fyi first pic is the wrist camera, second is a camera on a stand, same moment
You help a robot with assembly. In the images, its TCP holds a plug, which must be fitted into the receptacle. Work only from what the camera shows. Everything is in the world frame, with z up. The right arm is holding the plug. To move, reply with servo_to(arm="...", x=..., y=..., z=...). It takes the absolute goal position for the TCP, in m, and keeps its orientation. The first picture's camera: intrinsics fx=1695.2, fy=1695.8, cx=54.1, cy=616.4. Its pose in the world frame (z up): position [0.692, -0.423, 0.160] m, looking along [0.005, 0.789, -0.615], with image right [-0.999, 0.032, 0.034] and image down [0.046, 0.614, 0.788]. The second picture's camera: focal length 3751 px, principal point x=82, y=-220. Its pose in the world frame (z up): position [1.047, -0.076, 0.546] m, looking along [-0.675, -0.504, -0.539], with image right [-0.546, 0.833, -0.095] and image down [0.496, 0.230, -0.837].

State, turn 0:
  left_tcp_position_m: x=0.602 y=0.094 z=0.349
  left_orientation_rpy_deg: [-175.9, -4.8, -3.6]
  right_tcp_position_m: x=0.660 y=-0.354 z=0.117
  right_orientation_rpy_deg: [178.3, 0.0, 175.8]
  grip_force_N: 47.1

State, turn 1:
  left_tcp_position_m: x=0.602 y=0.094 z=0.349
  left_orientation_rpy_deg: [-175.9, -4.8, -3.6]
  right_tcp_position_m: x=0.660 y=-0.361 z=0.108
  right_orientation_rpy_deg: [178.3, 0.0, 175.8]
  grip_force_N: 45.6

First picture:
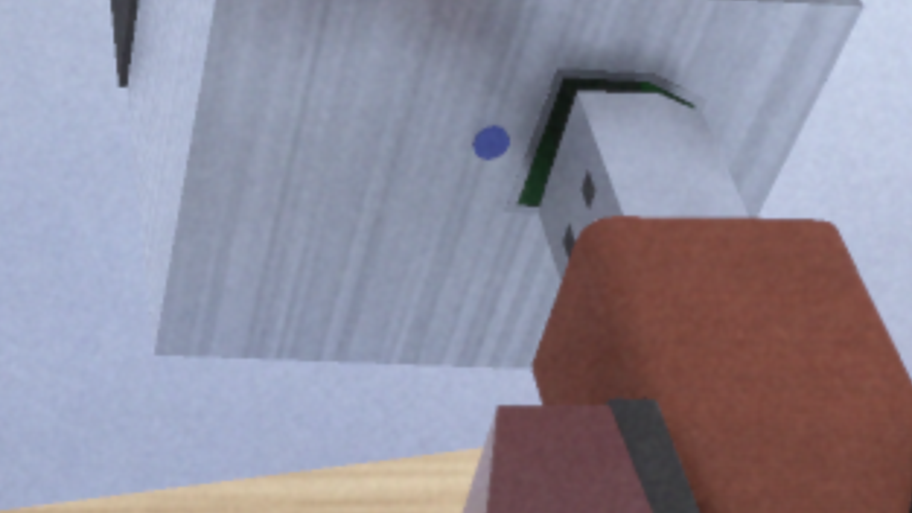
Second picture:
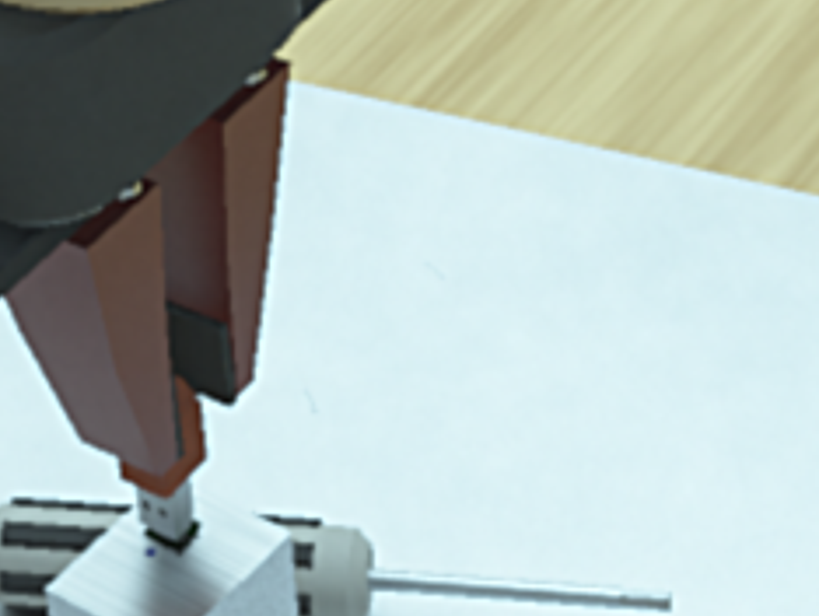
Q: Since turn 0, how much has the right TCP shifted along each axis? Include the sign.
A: x=0.000 y=-0.007 z=-0.009
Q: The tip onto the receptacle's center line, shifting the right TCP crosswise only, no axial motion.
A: servo_to(arm="right", x=0.660, y=-0.360, z=0.108)
